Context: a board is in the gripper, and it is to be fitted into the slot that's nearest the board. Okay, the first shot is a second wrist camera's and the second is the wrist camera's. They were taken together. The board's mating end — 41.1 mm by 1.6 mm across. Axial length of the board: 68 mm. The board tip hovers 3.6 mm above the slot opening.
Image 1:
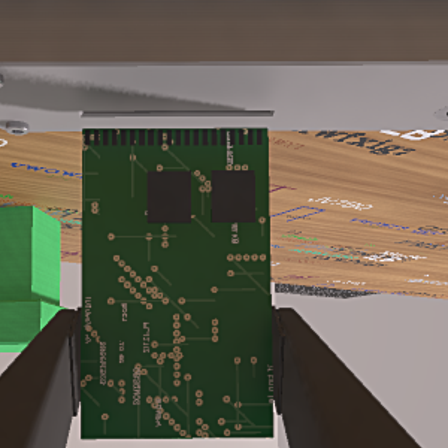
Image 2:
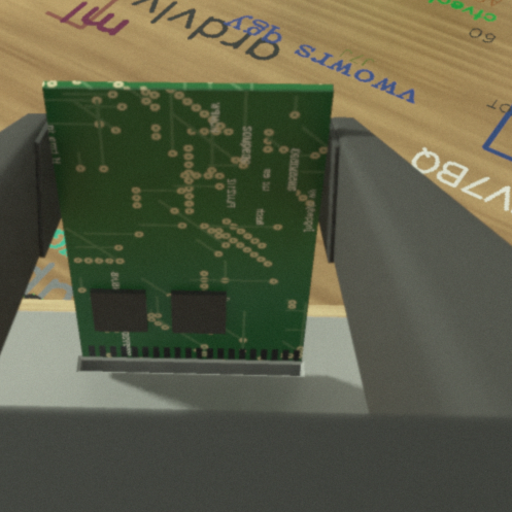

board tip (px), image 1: (175,129)
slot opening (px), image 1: (176,113)
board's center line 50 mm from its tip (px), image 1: (176,353)
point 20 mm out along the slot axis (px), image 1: (177,201)
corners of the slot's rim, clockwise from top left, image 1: (81,112), (271,111), (270,115), (82,116)
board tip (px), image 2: (191,356)
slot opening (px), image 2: (190,366)
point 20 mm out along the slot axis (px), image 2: (189,303)
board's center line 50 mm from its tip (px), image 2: (188,173)
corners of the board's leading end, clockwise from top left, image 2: (84,350), (300,354), (300,362), (83,357)
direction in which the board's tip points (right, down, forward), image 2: [0.02, 0.69, 0.73]
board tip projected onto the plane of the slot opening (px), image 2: (191,366)
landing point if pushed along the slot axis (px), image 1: (175,113)

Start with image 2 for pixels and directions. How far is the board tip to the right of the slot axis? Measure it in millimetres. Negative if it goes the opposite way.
+0.3

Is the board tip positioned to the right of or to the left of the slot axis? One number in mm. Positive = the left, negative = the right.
-0.3

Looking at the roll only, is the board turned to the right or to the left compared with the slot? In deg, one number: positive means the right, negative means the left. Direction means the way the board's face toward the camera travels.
0

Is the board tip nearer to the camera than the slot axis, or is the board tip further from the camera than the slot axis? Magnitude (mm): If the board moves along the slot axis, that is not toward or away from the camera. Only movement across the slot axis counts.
nearer, 0.1 mm
